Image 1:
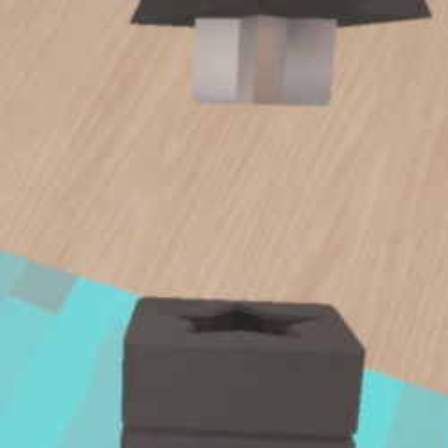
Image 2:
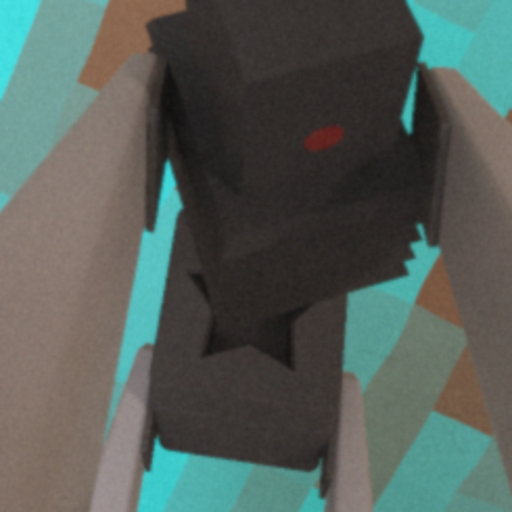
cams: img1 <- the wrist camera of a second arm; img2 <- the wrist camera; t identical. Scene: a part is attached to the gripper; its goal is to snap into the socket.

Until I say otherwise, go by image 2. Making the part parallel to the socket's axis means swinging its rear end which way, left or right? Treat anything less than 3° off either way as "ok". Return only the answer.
ok
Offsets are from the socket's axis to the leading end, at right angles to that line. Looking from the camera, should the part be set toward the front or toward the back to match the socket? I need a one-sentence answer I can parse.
It should be set toward the front.
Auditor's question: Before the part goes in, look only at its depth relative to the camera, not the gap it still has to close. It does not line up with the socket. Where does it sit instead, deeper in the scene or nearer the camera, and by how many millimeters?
Deeper in the scene, 1 mm
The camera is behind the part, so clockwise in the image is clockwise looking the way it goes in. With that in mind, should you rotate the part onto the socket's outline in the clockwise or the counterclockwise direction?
Rotate it in the clockwise direction.
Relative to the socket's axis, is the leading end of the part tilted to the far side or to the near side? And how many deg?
far side, 1°
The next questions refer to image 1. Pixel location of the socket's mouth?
[239, 319]
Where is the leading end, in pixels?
[263, 104]
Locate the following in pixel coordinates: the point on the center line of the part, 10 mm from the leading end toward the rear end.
[268, 25]
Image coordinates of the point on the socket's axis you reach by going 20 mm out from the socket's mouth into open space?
[248, 176]
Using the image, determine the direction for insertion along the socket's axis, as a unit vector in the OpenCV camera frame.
[-0.03, 0.95, 0.30]
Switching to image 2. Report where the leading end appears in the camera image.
[272, 221]
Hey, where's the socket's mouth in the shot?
[254, 302]
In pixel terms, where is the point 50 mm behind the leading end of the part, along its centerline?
[291, 37]
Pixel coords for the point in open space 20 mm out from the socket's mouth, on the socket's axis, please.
[259, 254]
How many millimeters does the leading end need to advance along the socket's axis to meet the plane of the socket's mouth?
29 mm
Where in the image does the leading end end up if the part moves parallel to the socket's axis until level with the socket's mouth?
[264, 295]
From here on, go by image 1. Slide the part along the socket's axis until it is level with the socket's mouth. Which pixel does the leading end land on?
[249, 318]
